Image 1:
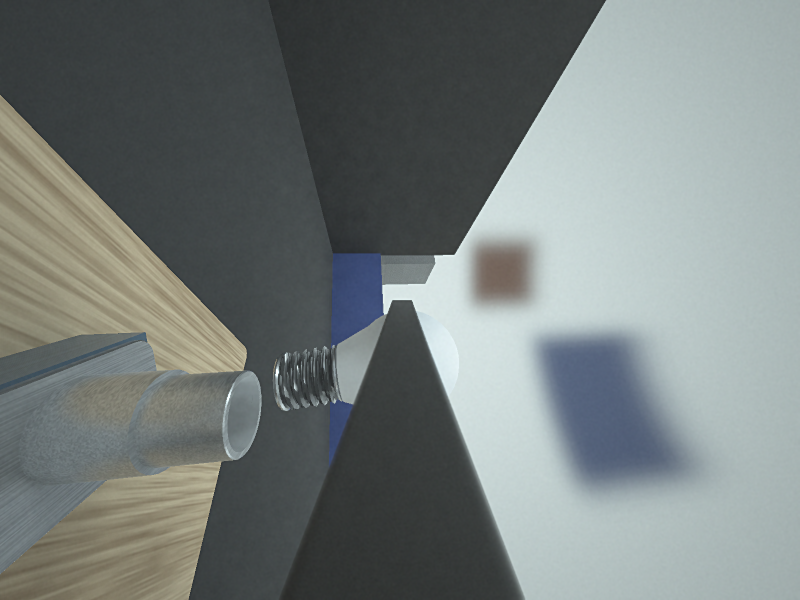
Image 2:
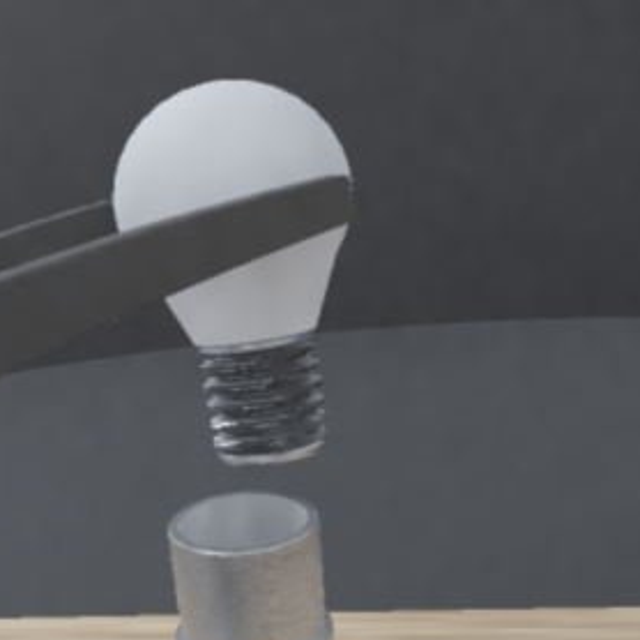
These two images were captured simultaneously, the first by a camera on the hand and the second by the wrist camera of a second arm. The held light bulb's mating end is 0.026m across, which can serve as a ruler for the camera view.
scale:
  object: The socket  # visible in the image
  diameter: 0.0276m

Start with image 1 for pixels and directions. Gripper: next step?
Tilt the held light bulb's back end 5 deg toward the bottom of the picture and 3 deg to the far side, pivoting on its leading end. Move the held light bulb 11.1 mm toward the bottom of the picture and 9.4 mm to the near side. Then push it straight in.
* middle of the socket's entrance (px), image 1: (245, 412)
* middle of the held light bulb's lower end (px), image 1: (283, 381)
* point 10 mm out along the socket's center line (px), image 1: (272, 410)
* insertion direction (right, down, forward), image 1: [-0.99, 0.03, -0.13]
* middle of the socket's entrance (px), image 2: (242, 519)
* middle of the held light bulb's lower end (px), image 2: (273, 449)
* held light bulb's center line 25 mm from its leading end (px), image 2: (255, 338)
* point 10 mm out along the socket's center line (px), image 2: (238, 475)
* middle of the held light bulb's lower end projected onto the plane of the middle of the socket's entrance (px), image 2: (276, 494)
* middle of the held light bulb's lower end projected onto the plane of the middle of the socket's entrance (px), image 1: (257, 383)
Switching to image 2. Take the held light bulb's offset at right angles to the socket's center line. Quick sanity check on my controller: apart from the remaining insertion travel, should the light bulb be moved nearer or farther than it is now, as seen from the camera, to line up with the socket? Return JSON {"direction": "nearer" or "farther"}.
{"direction": "nearer"}
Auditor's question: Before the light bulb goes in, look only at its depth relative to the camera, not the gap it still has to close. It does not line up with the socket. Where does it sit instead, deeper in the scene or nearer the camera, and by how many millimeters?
Deeper in the scene, 12.2 mm
